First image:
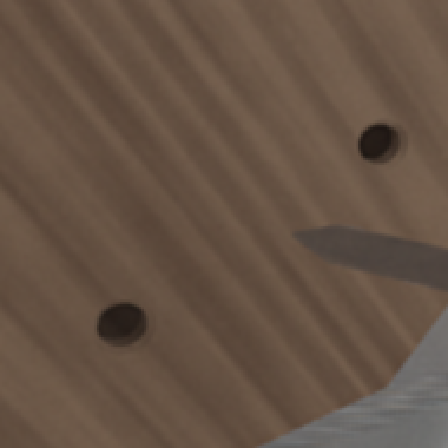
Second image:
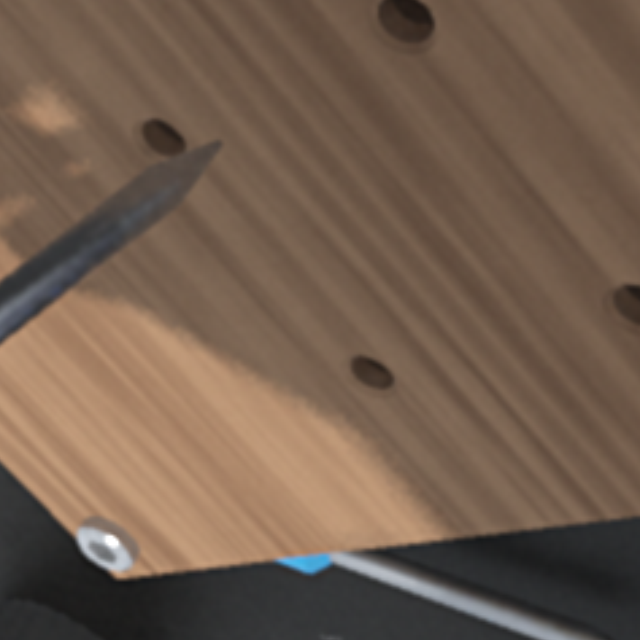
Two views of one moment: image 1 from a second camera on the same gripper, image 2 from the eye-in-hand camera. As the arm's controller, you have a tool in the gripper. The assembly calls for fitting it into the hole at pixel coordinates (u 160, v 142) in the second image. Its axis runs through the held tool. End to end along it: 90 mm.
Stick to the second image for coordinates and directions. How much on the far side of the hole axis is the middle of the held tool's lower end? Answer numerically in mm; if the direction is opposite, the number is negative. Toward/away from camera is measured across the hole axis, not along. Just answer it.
-9.7

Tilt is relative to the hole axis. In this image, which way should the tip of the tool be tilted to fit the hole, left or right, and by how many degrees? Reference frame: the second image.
Left, 14 degrees

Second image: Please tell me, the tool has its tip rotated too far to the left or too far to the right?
Too far to the right.

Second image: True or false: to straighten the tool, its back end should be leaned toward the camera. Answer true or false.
true

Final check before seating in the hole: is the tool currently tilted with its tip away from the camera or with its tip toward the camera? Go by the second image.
It is tilted with its tip 16° toward the camera.

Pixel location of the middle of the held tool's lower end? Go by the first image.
(294, 234)

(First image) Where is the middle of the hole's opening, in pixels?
(381, 145)

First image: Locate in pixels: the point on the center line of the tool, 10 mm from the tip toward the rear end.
(385, 255)

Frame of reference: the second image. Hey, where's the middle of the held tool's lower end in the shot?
(220, 142)

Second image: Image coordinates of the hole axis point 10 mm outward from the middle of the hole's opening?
(86, 237)

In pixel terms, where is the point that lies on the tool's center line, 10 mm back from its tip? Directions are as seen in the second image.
(99, 235)

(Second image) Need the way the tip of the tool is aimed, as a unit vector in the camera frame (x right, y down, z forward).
[0.77, -0.60, 0.21]

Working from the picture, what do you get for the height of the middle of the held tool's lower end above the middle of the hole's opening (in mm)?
4.6

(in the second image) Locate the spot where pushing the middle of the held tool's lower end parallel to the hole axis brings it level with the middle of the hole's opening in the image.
(254, 97)

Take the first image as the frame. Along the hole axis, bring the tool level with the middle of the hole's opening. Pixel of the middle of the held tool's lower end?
(275, 219)

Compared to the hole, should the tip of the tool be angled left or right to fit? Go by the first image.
Right.

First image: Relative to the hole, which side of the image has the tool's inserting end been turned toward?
Left
